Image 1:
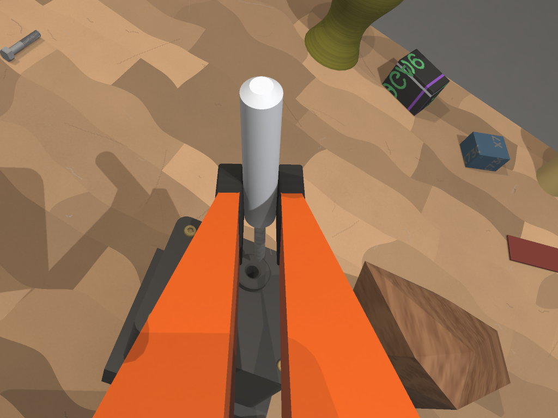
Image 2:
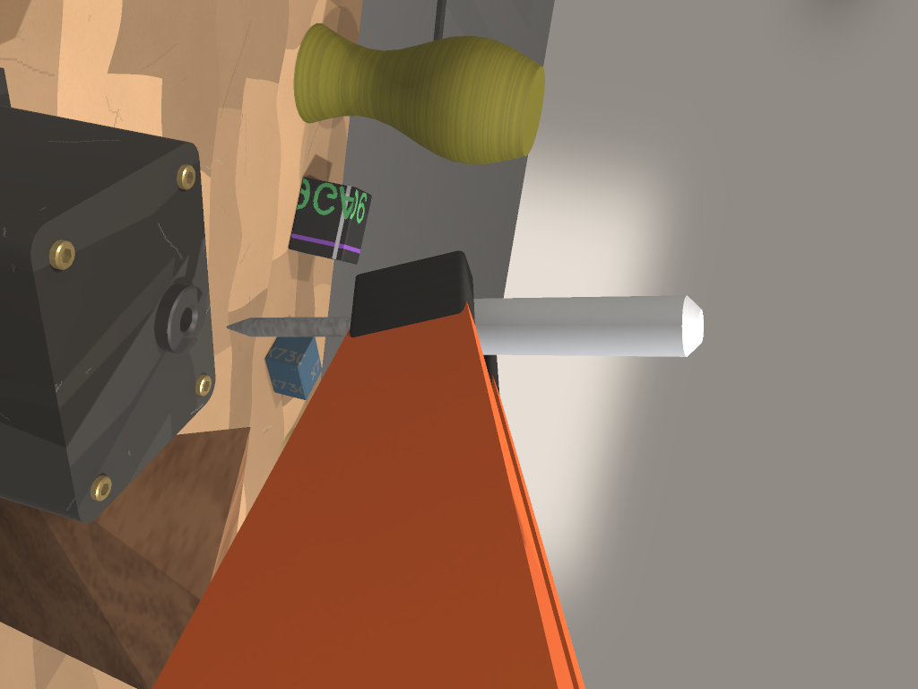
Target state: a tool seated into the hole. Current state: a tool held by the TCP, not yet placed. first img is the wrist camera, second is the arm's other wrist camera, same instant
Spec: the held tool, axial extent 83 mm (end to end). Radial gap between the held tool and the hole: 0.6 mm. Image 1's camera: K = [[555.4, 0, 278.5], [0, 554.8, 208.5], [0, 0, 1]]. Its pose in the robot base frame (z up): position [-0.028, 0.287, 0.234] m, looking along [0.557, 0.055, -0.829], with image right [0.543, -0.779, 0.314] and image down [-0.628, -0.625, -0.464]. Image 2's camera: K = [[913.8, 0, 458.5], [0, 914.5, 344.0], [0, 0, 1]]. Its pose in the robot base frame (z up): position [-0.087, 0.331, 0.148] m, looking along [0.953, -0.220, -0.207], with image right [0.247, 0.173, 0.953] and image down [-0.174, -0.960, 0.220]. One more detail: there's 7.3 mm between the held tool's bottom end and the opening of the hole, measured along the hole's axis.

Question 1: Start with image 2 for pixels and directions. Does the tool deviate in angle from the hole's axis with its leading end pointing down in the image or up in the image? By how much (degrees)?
11° down

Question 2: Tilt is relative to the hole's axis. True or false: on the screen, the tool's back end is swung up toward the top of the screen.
True

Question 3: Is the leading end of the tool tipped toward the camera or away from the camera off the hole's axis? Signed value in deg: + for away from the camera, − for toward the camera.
12

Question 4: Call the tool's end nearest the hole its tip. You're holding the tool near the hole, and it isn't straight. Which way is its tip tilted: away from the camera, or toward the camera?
away

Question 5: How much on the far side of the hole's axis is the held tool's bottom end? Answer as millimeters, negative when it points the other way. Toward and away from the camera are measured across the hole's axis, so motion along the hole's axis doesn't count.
0.5
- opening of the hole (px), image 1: [253, 270]
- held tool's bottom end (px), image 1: [259, 260]
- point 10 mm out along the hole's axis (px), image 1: [261, 259]
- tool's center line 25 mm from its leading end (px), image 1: [259, 224]
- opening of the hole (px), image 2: [189, 320]
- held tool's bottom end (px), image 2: [227, 327]
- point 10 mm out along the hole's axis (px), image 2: [239, 332]
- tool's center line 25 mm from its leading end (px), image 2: [349, 326]
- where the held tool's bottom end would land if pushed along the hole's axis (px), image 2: [190, 318]
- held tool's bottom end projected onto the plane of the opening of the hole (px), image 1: [253, 269]
